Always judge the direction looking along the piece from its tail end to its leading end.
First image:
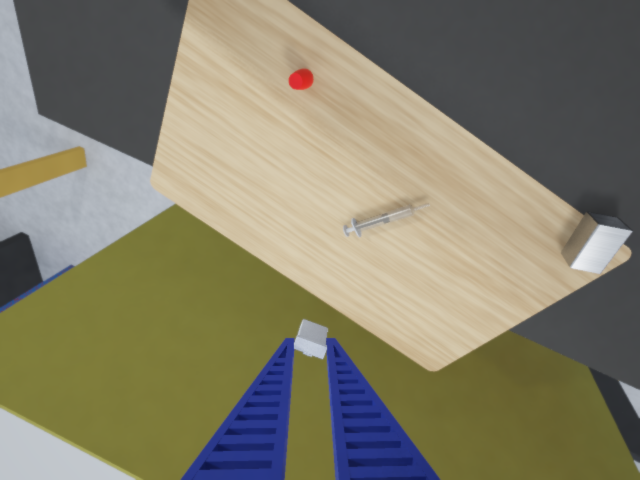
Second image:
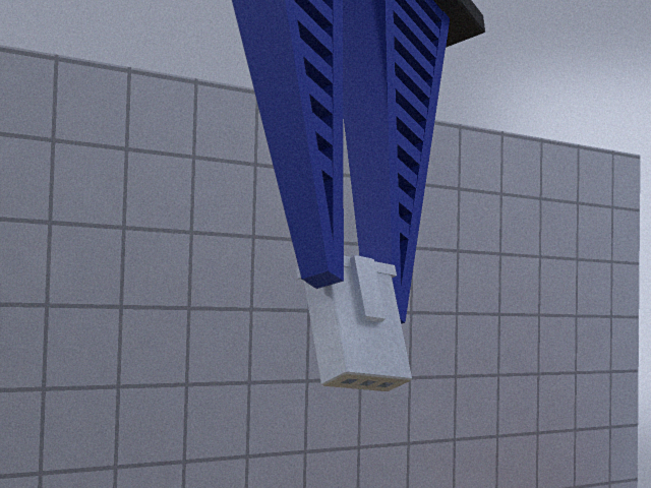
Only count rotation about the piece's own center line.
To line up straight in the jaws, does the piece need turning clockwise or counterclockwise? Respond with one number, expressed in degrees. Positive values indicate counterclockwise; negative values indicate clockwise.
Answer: 19
